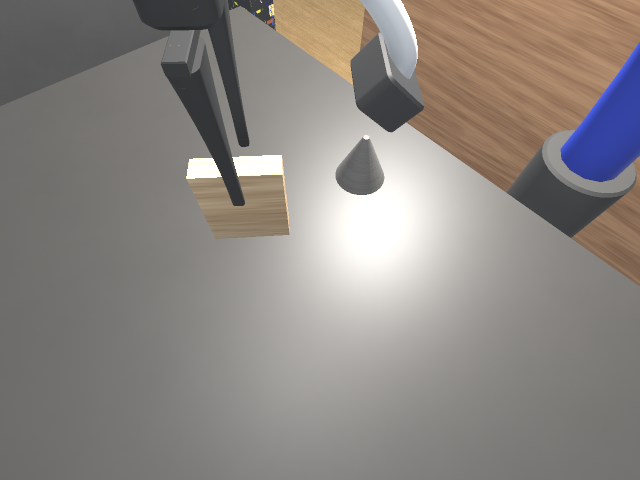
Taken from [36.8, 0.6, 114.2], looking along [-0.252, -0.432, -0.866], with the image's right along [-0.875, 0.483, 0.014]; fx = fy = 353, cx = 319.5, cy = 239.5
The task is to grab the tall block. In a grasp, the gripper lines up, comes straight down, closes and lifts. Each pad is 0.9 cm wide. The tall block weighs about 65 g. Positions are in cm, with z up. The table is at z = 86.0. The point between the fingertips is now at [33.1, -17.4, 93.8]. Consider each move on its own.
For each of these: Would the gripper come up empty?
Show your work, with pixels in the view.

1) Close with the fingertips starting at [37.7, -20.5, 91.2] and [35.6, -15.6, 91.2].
Open fingertips: [181, 189] and [228, 223]
Their height above the table: 5.2 cm
Way in: clear.
The fingers overlap it by 3.4 cm from their tips.
They meet a corner or a slope.
That's too steep for friction to hold.
Answer: Yes

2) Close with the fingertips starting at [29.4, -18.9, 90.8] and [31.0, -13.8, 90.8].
Open fingertips: [282, 169] and [291, 219]
Their height above the table: 4.8 cm
Way in: clear.
The fingers overlap it by 3.8 cm from their tips.
Width at the pads: 1.8 cm
Once gripped, the pads press on it head-on.
Weight: about 65 g
Center of mass: [245, 201], 3.4 cm horizontally from the middle of where it's gripped
The pads can hold that.
Answer: No

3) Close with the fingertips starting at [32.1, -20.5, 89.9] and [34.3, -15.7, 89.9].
Open fingertips: [247, 174] and [245, 224]
Their height above the table: 3.9 cm
Way in: clear.
The fingers overlap it by 4.6 cm from their tips.
Width at the pads: 1.9 cm
Once gripped, the pads press on it head-on.
Weight: about 65 g
Center of mass: [245, 201], 0.1 cm horizontally from the middle of where it's gripped
The pads can hold that.
Answer: No

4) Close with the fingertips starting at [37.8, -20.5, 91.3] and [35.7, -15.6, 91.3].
Open fingertips: [179, 188] and [225, 222]
Their height above the table: 5.3 cm
Way in: clear.
The fingers overlap it by 3.2 cm from their tips.
They meet a corner or a slope.
That's too steep for friction to hold.
Answer: Yes

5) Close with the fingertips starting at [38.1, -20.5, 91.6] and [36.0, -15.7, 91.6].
Open fingertips: [174, 187] and [220, 221]
Their height above the table: 5.6 cm
Way in: clear.
The fingers overlap it by 2.9 cm from their tips.
They meet a corner or a slope.
That's too steep for friction to hold.
Answer: Yes

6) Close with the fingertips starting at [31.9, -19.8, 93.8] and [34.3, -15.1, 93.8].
Open fingertips: [244, 146] and [239, 201]
Their height above the table: 7.8 cm
Way in: clear.
The fingers overlap it by 0.7 cm from their tips.
Width at the pads: 1.8 cm
Once gripped, the pads press on it head-on.
Weight: about 65 g
Center of mass: [245, 201], 0.4 cm horizontally from the middle of where it's gripped
The pads can hold that.
Answer: No
